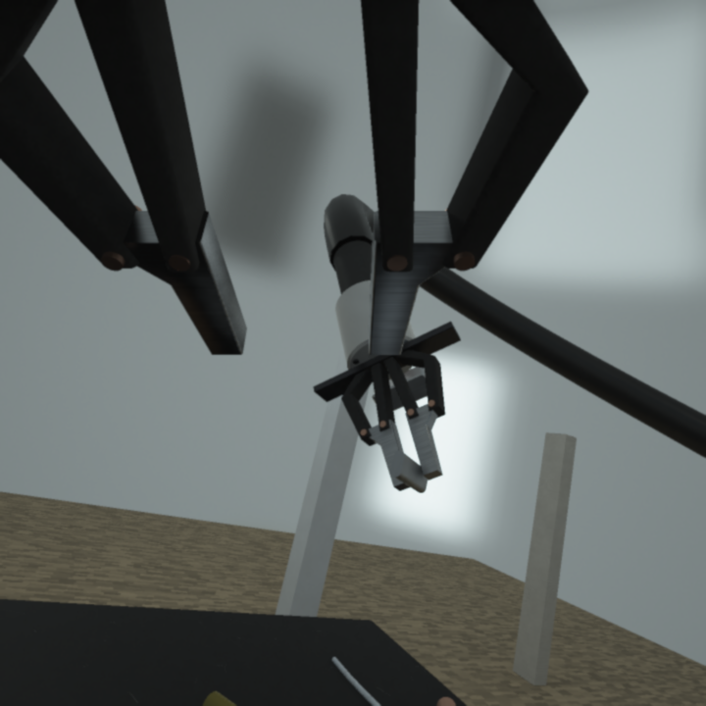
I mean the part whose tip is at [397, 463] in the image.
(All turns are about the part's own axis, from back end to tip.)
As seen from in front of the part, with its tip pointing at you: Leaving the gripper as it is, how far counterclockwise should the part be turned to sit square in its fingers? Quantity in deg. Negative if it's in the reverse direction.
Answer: 29
